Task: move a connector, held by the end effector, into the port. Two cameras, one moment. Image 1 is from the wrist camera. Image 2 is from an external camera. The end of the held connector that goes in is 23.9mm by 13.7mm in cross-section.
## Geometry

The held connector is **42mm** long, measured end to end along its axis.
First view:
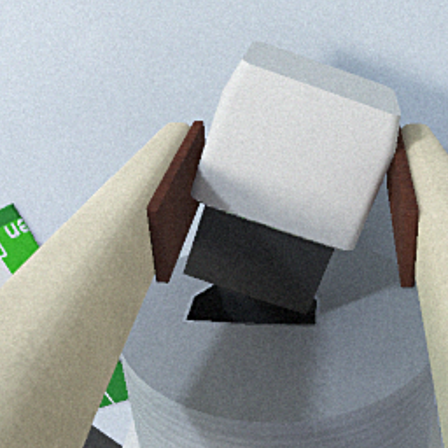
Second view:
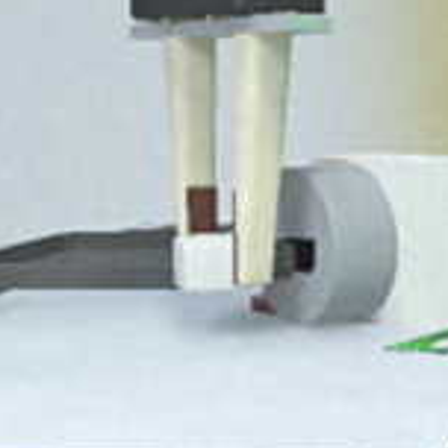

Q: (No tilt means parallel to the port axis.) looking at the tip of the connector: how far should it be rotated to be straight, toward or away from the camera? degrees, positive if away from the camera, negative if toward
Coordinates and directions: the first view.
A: -3°

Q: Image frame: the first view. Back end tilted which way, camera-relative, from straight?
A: Toward the camera.

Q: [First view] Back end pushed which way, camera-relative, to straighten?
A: Away from the camera.

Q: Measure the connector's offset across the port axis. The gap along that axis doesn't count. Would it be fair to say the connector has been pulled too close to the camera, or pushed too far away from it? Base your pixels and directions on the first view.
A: pushed

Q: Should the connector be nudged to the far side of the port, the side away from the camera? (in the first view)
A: No

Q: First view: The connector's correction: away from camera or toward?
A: Toward the camera.

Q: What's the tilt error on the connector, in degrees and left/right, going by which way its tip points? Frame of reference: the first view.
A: 20° left

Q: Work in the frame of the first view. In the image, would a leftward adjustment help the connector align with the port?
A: No
